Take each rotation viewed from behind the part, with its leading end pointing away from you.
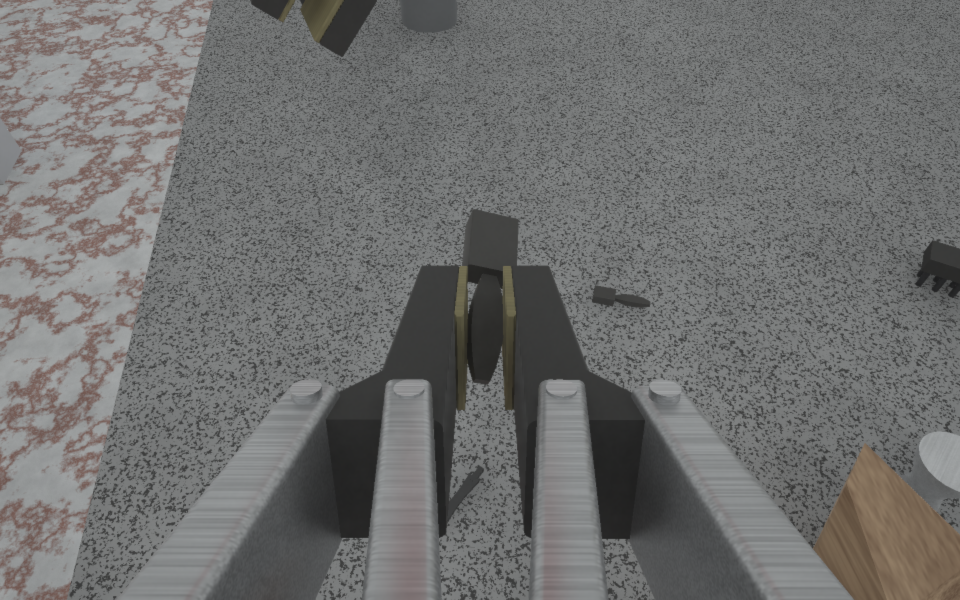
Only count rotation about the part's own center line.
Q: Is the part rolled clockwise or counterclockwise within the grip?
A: Clockwise

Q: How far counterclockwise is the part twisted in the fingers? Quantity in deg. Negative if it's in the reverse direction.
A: -16
